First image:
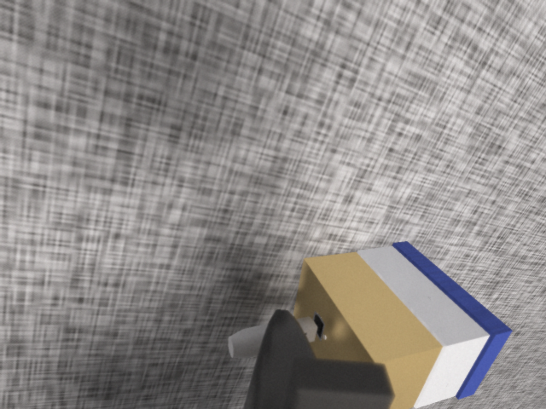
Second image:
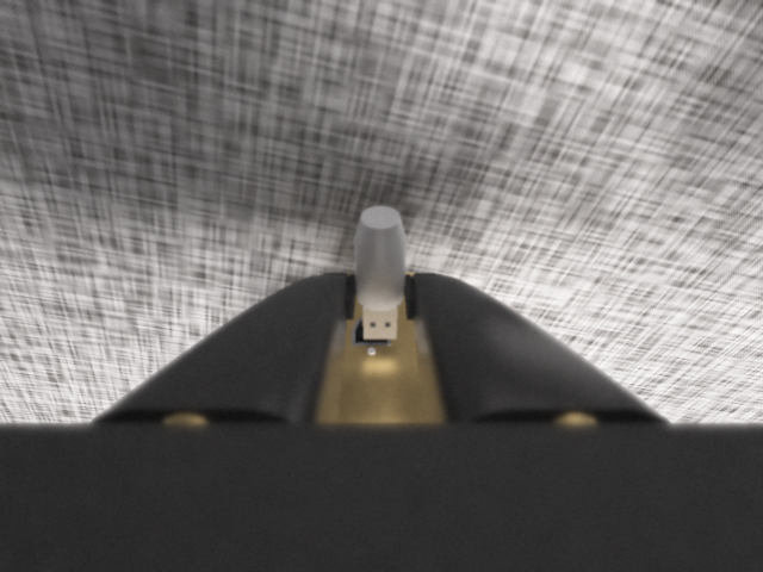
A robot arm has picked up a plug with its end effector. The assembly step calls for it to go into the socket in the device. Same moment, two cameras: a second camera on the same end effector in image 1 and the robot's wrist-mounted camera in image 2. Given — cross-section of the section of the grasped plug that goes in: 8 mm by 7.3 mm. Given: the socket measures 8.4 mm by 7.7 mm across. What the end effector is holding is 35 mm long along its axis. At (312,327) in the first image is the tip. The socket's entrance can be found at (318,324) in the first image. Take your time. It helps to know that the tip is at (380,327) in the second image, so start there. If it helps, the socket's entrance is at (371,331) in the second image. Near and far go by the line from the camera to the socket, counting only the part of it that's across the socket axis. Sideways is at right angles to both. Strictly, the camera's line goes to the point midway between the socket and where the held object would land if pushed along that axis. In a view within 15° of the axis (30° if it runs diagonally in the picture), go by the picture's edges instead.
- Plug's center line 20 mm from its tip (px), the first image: (267,338)
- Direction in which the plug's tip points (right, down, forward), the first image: [0.92, -0.09, 0.38]
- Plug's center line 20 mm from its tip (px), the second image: (380,271)
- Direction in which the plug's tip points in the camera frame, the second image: [0.00, 0.67, 0.74]
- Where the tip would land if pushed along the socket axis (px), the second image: (380,339)
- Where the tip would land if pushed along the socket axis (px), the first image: (321,325)
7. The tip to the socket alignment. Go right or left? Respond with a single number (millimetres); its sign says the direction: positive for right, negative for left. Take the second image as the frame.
-2
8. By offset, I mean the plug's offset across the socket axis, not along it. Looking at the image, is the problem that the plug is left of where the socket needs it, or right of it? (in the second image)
It's right of it.
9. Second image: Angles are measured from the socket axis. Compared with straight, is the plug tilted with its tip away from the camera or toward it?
It's tilted with its tip away from the camera.
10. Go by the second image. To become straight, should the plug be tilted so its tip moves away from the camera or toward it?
It should be tilted so its tip moves toward the camera.
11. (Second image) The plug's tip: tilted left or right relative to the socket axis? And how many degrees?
0°
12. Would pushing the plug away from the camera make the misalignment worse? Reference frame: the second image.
No
